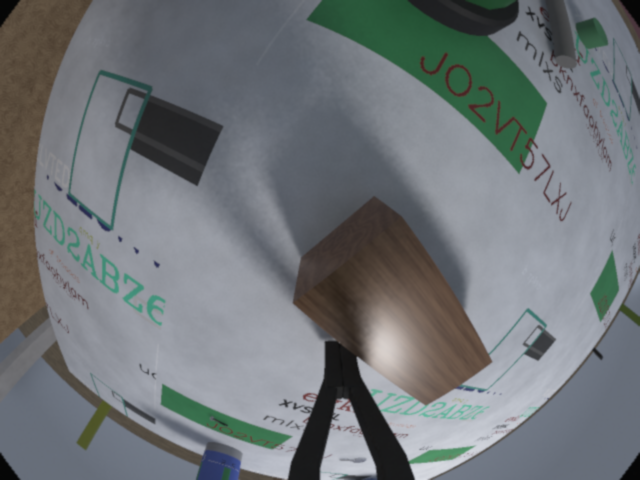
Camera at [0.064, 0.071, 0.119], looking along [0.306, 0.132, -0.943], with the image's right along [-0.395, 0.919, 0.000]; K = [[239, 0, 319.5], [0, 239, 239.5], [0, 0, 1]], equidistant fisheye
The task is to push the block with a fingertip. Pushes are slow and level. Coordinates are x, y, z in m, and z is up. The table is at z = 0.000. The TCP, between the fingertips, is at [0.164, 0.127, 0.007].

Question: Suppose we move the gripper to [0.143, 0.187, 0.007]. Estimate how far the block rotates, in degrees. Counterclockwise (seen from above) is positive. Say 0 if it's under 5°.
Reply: 24

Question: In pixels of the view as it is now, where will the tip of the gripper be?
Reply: [426, 345]

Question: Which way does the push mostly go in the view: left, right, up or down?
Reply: right

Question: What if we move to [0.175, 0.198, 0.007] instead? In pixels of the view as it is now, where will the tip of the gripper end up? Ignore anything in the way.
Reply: [413, 375]

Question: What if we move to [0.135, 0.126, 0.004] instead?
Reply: [357, 311]
